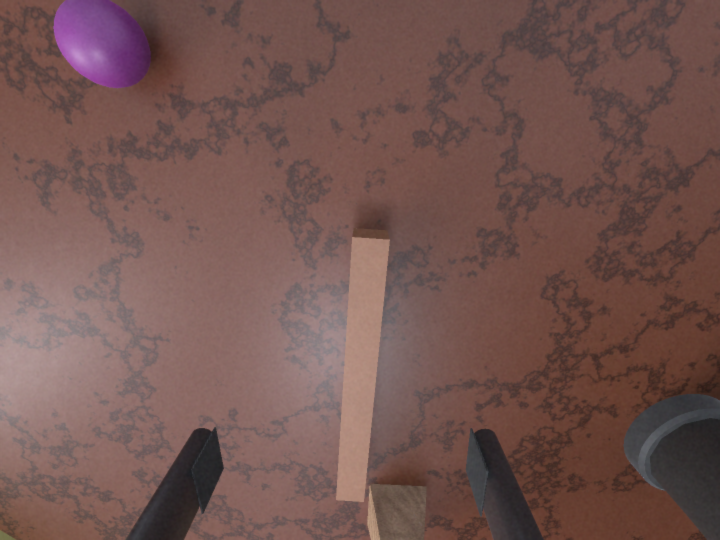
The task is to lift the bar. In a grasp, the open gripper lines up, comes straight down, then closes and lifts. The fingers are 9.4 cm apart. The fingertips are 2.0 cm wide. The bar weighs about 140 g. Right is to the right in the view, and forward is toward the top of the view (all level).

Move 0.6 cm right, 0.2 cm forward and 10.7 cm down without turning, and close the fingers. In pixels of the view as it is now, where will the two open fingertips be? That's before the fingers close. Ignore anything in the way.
[292, 316] and [431, 315]

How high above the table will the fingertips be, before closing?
3.1 cm

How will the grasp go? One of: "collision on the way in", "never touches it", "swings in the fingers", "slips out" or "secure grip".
never touches it
